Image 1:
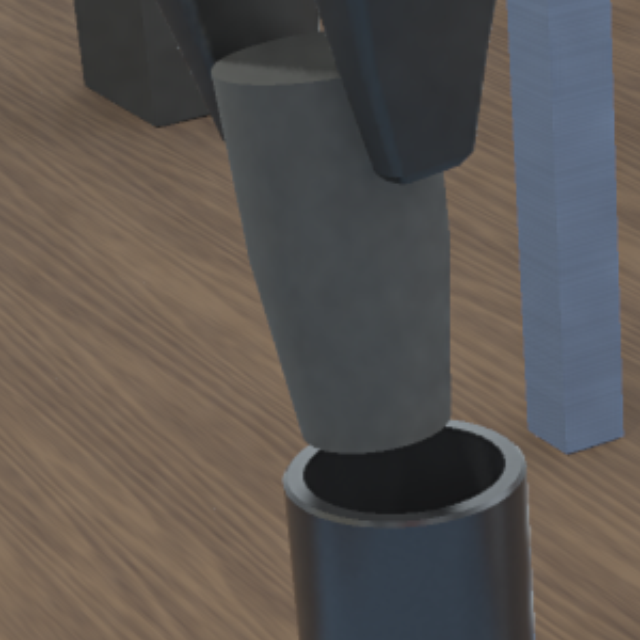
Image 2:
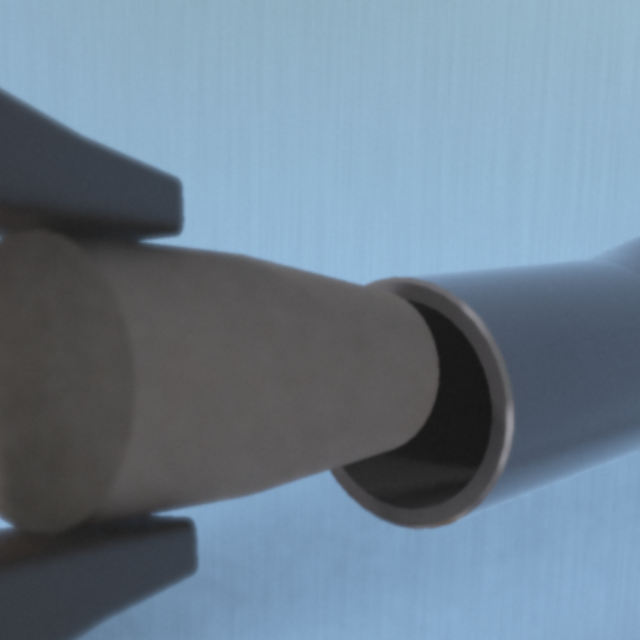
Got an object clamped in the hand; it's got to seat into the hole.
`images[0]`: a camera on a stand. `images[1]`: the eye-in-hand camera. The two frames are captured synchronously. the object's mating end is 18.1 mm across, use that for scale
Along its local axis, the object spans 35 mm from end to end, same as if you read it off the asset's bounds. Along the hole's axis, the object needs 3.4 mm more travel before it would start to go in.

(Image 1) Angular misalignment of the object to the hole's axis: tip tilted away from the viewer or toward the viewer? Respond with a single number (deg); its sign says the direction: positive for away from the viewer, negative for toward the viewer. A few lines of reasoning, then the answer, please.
Tip at (376, 423)
30 mm back along its center line: (328, 105)
If it were straight, that would be at (351, 109)
The difference has a component of 7.4 px away from the viewer
At about 3.58 px/mm, that's 7.4 / 3.58 = 2.1 mm
Its tail end leans asin(2.1 / 30) = 4° that way, so its tip points toward the viewer
Final answer: -4
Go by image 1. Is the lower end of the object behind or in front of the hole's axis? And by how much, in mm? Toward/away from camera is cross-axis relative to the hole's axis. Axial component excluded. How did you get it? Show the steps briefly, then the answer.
Image 1: tip at (376, 423), hole at (404, 467)
Image 2: tip at (372, 370), hole at (402, 405)
Let g be the gap along the axis, d the offset away from image 1's camera, and s the offset to the right in image 1
s ≈ -2.2 mm
In image 1 it looks 4.2 mm out along the axis: 0.9 g + 0.44 d = 4.2
In image 2 it looks 1.8 mm out along the axis: 0.6 g - 0.58 d - 0.55 s = 1.8
Solving: g = 3.4 mm, d = 2.5 mm
Final answer: 2.5 mm behind
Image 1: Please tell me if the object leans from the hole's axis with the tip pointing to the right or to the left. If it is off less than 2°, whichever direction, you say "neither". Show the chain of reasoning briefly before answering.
Tip at (376, 423)
30 mm back along its center line: (328, 105)
If it were straight, that would be at (351, 109)
The difference has a component of 22.9 px to the left
At about 11.52 px/mm, that's 22.9 / 11.52 = 2.0 mm
Its tail end leans asin(2.0 / 30) = 4° that way, so its tip points to the right
Final answer: Right
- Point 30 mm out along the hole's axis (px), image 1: (380, 155)
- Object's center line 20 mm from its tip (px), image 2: (200, 376)
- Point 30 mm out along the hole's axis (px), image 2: (143, 465)
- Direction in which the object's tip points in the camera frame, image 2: [0.57, -0.05, 0.82]
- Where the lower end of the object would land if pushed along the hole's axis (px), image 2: (396, 366)
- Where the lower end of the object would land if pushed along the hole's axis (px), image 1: (379, 457)
